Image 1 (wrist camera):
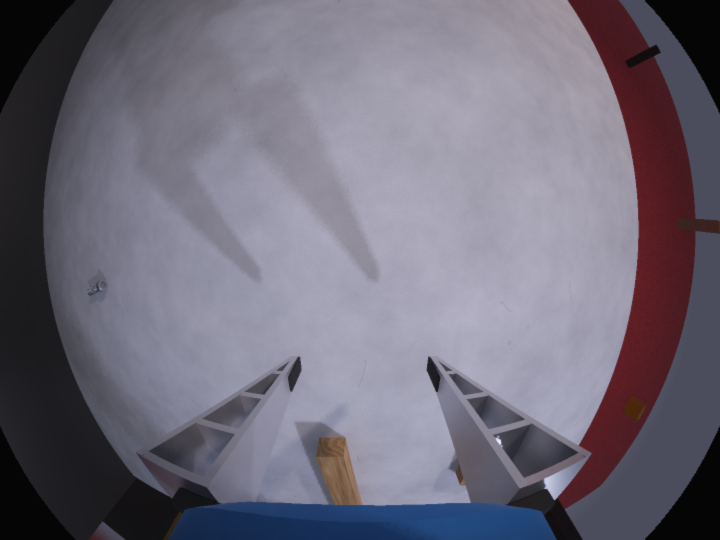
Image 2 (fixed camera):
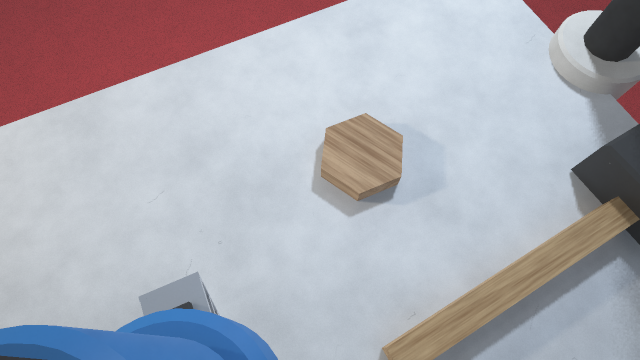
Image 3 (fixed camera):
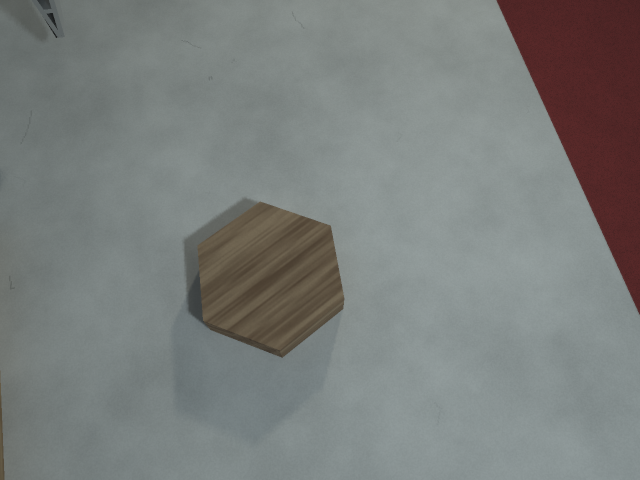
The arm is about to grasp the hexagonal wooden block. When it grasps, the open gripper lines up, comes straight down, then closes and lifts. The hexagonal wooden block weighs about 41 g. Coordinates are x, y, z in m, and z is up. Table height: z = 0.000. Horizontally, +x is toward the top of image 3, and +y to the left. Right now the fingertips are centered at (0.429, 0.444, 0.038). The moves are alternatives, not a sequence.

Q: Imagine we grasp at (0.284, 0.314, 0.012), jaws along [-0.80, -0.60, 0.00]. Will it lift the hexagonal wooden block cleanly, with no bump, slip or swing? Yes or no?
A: No

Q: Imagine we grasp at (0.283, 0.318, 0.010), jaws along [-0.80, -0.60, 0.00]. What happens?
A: It slips out as the fingers close.
